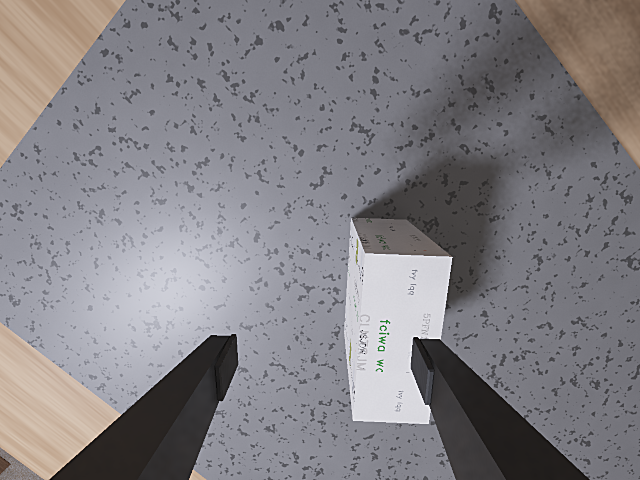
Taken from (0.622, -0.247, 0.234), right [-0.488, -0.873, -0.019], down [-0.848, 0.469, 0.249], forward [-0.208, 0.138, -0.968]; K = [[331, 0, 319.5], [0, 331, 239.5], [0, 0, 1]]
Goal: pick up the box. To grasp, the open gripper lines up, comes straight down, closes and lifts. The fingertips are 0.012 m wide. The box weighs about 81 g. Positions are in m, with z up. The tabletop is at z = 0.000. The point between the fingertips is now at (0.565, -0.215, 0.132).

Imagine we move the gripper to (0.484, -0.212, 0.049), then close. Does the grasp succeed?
Yes.

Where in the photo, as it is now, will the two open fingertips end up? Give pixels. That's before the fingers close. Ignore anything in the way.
(335, 375) and (429, 377)

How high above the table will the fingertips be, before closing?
0.049 m

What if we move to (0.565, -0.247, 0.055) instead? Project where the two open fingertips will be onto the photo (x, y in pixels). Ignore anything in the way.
(321, 246) and (429, 247)

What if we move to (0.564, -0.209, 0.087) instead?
(252, 302) and (377, 304)

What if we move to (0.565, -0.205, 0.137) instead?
(208, 370) and (386, 373)

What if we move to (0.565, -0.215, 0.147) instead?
(225, 377) and (423, 381)
